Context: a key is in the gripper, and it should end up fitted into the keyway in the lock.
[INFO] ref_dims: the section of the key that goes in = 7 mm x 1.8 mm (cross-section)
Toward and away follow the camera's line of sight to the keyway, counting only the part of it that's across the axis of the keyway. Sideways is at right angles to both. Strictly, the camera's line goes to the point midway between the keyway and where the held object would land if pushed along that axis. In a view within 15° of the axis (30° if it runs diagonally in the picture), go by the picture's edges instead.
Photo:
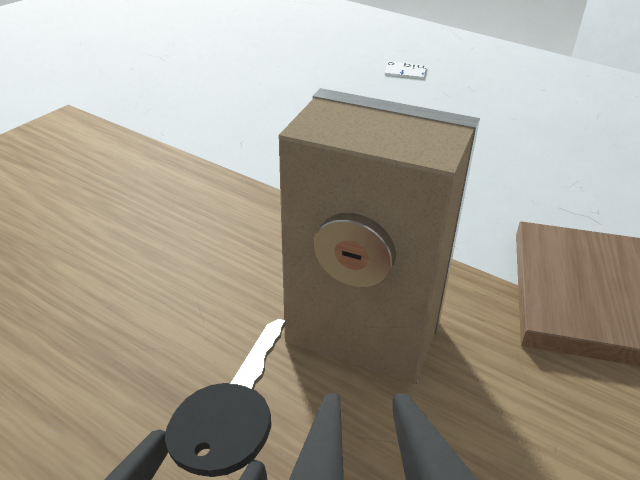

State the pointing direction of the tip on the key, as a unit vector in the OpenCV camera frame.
[0.36, -0.58, 0.73]

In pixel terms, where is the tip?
(282, 321)

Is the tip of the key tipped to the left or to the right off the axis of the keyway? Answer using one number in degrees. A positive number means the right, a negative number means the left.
-1

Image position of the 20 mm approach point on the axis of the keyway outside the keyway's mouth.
(331, 290)

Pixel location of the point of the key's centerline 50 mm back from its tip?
(201, 456)

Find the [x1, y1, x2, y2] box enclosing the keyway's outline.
[341, 250, 361, 260]

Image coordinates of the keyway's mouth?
(351, 255)

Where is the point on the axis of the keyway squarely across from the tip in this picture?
(307, 332)

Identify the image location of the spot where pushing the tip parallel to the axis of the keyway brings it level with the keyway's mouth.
(329, 246)
